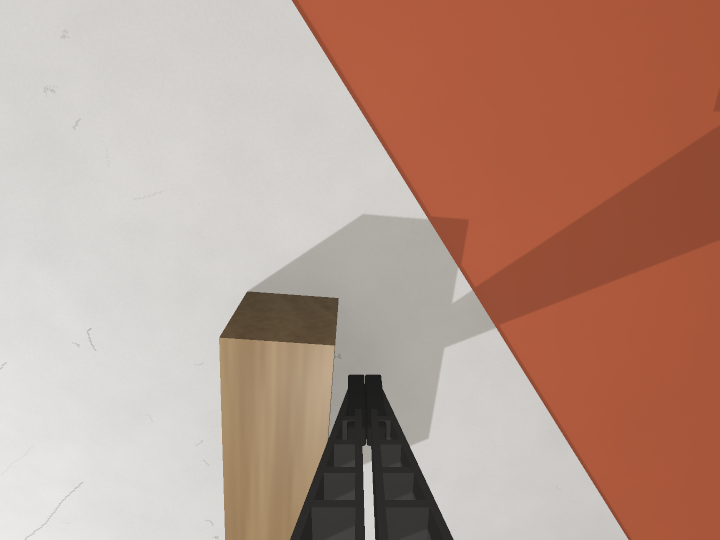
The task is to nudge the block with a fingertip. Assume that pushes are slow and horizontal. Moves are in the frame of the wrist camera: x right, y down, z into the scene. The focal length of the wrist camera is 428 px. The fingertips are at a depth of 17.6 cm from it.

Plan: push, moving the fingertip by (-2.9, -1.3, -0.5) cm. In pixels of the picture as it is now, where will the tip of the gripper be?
(291, 352)

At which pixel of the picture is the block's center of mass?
(282, 423)

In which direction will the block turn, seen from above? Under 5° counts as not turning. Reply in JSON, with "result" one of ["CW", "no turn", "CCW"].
{"result": "CCW"}
